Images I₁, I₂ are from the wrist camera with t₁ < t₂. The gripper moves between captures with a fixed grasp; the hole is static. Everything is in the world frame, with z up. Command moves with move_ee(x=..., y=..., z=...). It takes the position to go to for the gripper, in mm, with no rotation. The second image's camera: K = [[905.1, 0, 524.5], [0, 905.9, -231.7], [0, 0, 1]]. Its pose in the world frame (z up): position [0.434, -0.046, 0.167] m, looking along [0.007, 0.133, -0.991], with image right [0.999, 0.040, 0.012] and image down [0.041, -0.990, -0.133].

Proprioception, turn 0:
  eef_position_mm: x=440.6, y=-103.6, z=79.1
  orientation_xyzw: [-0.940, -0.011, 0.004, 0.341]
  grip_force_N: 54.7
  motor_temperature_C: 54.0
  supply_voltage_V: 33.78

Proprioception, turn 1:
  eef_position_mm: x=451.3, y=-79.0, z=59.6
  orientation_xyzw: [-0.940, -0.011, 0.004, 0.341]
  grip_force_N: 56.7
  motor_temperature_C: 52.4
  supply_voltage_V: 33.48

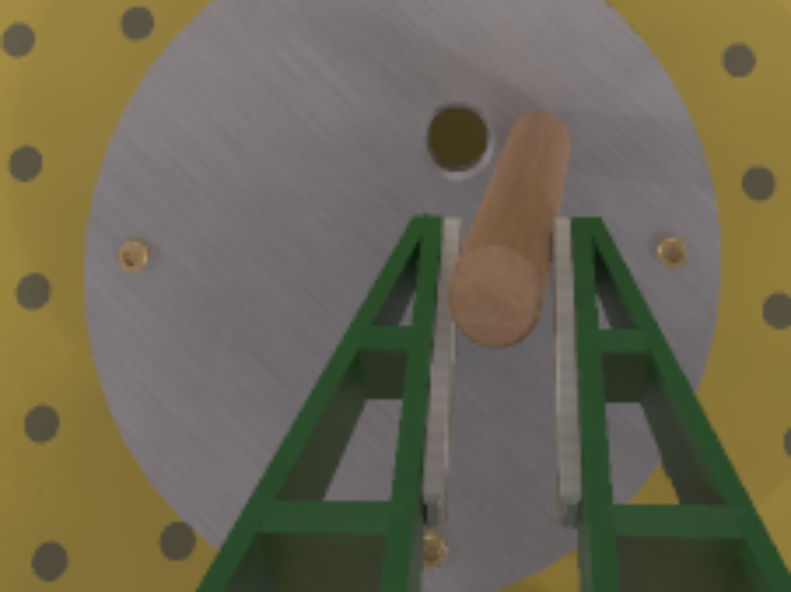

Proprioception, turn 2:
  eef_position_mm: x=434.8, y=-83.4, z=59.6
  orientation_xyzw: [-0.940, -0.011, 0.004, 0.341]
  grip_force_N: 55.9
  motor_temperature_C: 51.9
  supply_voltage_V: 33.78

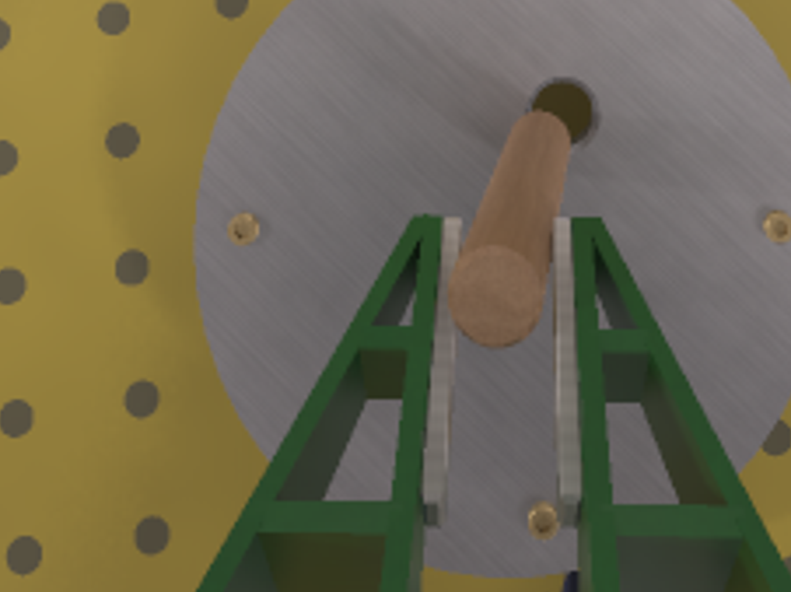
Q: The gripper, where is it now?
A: x=434.8, y=-83.4, z=59.6
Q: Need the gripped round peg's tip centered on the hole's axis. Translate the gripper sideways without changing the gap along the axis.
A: move_ee(x=438.3, y=-79.7, z=59.6)
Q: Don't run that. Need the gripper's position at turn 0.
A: x=440.6, y=-103.6, z=79.1
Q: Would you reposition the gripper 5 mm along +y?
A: move_ee(x=434.8, y=-78.4, z=59.6)
